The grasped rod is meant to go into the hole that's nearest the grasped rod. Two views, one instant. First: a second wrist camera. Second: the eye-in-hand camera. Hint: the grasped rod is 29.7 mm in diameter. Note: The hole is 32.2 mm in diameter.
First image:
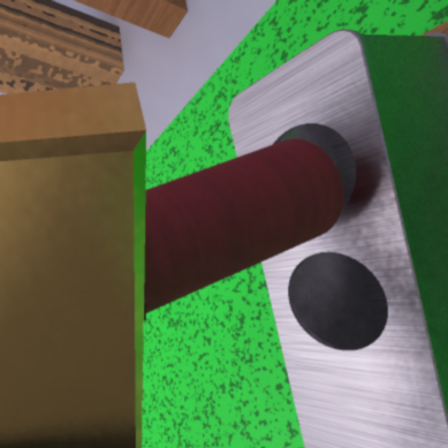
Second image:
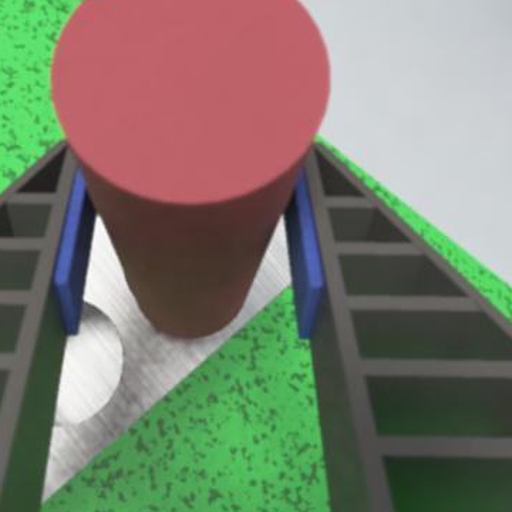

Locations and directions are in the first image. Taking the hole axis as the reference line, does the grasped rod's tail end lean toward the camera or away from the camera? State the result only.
Away
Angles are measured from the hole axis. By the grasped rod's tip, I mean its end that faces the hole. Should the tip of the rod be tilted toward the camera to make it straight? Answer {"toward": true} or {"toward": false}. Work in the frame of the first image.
{"toward": false}
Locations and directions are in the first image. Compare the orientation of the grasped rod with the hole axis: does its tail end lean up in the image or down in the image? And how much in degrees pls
Down, 9 degrees
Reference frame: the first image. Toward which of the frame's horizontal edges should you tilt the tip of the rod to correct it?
Toward the bottom edge
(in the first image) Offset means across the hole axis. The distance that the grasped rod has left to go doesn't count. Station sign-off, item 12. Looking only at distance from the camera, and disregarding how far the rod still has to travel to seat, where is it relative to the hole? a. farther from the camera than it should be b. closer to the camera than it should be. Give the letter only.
b
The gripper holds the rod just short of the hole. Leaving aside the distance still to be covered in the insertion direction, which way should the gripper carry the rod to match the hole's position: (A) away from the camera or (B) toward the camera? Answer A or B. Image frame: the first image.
A
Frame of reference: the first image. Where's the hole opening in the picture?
[303, 177]
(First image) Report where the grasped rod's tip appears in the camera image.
[296, 190]
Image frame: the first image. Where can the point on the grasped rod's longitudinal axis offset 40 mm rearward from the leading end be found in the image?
[182, 235]
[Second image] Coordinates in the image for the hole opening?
[180, 262]
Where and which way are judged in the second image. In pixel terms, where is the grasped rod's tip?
[190, 279]
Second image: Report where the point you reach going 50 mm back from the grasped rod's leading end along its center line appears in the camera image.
[190, 221]
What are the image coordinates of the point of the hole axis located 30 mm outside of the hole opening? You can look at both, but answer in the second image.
[204, 234]
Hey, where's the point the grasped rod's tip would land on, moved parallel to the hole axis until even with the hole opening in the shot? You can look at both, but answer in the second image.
[181, 287]
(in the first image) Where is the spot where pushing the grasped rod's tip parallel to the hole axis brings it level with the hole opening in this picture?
[322, 185]
